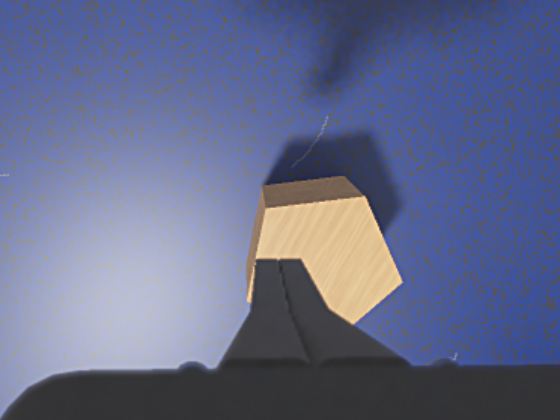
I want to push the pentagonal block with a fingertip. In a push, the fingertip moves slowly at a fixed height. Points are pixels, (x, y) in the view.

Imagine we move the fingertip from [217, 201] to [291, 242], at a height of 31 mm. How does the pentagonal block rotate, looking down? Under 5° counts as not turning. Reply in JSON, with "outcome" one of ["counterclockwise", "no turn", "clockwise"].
{"outcome": "no turn"}
